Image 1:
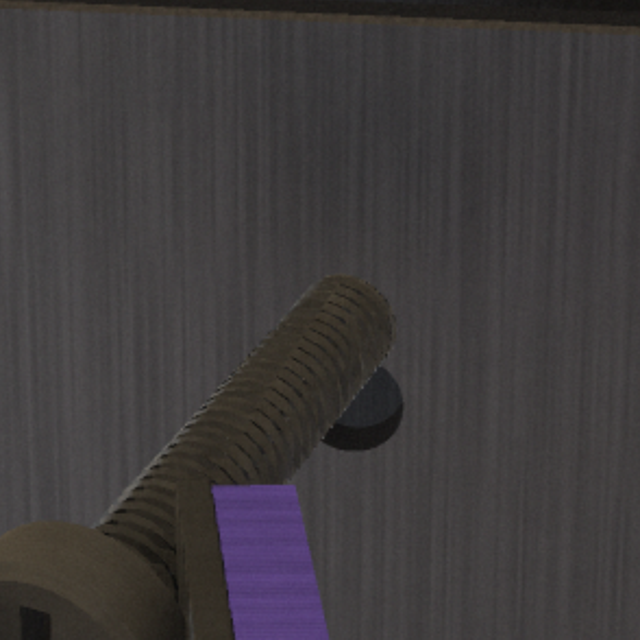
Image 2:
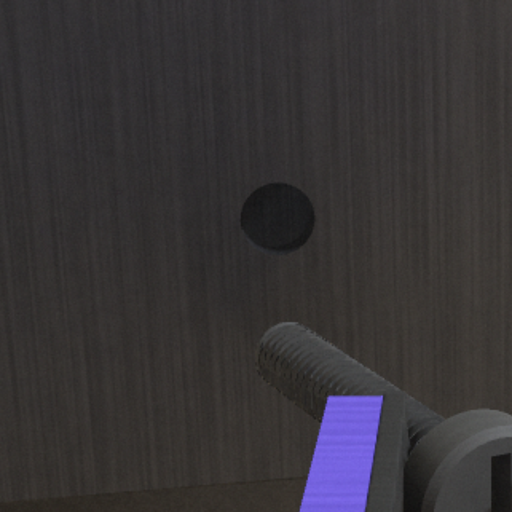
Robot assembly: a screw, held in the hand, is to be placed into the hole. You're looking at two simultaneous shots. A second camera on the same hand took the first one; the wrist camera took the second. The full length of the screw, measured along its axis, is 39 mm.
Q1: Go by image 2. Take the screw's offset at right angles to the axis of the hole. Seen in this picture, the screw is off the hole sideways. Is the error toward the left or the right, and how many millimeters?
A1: Toward the left, 3.5 mm

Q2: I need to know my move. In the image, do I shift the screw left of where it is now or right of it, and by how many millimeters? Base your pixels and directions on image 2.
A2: Right of it, 3.5 mm

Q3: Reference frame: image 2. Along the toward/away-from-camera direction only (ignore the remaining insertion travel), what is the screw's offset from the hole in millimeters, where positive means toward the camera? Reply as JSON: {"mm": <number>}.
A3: {"mm": -9.2}

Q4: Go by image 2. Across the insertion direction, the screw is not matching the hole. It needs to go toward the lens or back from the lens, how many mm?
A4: Toward the lens, 9.2 mm.

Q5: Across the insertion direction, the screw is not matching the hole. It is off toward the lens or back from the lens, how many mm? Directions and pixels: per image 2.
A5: Back from the lens, 9.2 mm.

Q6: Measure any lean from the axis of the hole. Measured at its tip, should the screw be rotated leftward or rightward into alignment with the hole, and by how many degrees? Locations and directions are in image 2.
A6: Rightward, 15°

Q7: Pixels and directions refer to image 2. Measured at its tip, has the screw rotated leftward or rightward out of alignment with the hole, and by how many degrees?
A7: Leftward, 15°

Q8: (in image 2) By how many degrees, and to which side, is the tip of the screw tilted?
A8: 15° to the left
